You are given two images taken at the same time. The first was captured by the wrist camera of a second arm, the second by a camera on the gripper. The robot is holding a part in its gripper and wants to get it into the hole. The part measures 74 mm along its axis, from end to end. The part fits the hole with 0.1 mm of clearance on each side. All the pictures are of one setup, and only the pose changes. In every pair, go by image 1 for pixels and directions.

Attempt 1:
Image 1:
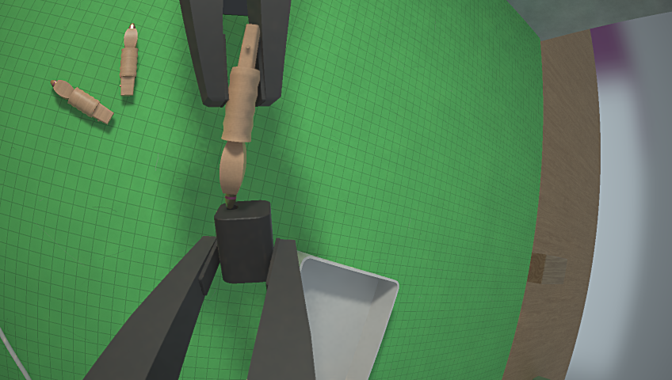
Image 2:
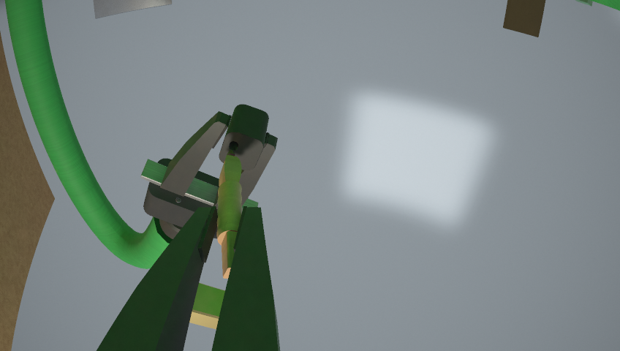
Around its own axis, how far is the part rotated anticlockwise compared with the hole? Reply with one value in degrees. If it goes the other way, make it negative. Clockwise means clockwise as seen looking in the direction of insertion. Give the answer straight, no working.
0
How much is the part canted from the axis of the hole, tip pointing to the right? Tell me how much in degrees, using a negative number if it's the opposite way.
-10
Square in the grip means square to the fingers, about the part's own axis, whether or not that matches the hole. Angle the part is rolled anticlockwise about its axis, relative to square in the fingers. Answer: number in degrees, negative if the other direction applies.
-25
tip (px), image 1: [229, 207]
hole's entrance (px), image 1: [232, 207]
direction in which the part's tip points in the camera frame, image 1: [-0.15, 0.97, 0.19]
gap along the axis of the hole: 1 mm

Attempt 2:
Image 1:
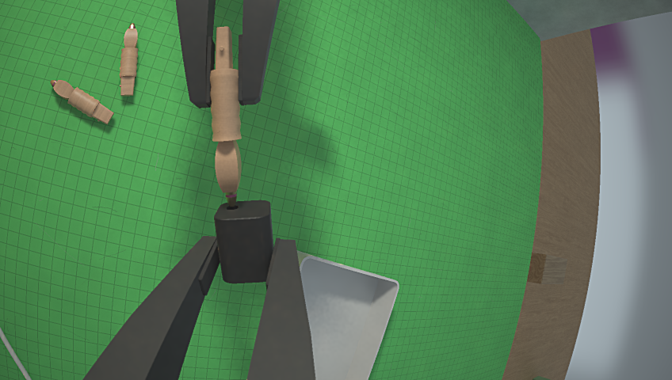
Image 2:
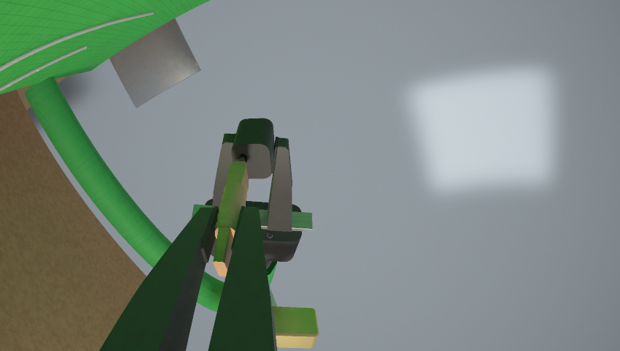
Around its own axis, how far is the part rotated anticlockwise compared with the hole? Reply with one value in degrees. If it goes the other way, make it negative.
0
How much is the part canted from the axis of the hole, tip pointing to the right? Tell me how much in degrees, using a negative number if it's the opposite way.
0
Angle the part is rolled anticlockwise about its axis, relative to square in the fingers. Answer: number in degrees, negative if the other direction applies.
0
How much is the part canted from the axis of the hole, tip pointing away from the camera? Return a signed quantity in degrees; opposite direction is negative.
0
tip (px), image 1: [232, 205]
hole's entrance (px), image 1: [232, 207]
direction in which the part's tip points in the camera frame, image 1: [0.02, 0.97, 0.23]
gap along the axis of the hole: 1 mm
